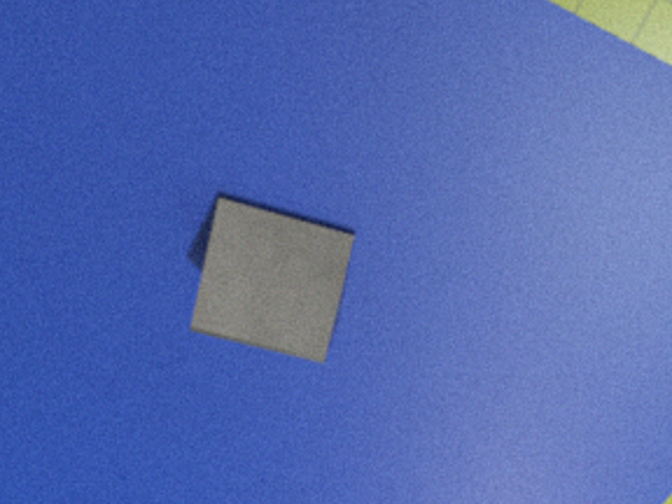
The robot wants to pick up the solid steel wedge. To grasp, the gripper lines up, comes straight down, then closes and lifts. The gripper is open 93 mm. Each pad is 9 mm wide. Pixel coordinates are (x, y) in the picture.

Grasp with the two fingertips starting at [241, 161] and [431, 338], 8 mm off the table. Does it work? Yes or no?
No
